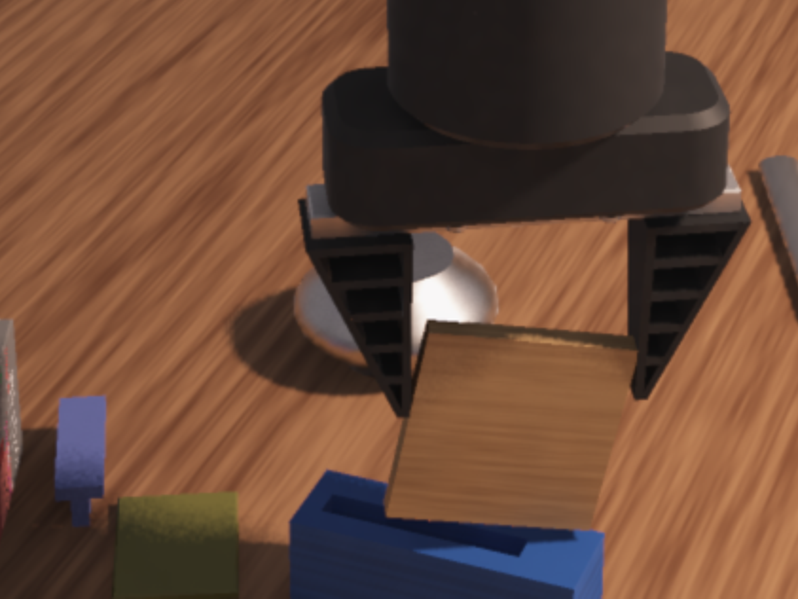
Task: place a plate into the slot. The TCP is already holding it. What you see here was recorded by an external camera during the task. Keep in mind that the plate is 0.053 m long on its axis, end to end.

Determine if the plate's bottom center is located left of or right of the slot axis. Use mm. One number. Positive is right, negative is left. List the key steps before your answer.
Bottom at (486, 516), slot at (424, 525)
Gap along the axis ≈ 7.6 mm
Pushed straight in, it lands at (486, 542)
Its miss has a component of 62.5 px right
Scale that way ≈ 4.18 px/mm
Offset = 62.5 / 4.18 = 15.0 mm
So: 15.0

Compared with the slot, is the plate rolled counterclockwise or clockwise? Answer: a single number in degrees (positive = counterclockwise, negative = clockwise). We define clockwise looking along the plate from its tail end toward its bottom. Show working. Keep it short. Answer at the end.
Across its bottom, its midline runs from (384, 509) to (587, 523)
Matched to the slot, that would run from (392, 477) to (583, 556)
So it's rolled about 28° counterclockwise
So: 28

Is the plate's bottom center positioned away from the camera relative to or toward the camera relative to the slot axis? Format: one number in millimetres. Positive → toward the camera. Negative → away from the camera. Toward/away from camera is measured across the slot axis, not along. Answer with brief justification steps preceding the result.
Bottom at (486, 516), slot at (424, 525)
Gap along the axis ≈ 7.6 mm
Pushed straight in, it lands at (486, 542)
Its miss has a component of 17.7 px toward the camera
Scale that way ≈ 2.57 px/mm
Offset = 17.7 / 2.57 = 6.9 mm
So: 6.9

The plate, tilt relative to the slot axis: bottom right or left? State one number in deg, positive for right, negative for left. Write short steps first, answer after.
Bottom at (486, 516)
50 mm back along its center line: (530, 345)
If it were straight, that would be at (489, 336)
The difference has a component of 41.4 px right
At about 4.37 px/mm, that's 41.4 / 4.37 = 9.5 mm
Its tail end leans asin(9.5 / 50) = 11° that way, so its bottom points left
So: -11

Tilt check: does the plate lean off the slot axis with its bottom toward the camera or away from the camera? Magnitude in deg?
Away, 3°

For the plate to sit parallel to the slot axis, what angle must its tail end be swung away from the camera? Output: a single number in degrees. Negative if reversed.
3
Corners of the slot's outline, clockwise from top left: (332, 494), (529, 539), (519, 557), (320, 510)
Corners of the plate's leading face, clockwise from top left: (383, 501), (585, 515), (589, 531), (385, 517)
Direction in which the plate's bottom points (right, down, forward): [-0.20, 0.88, 0.43]
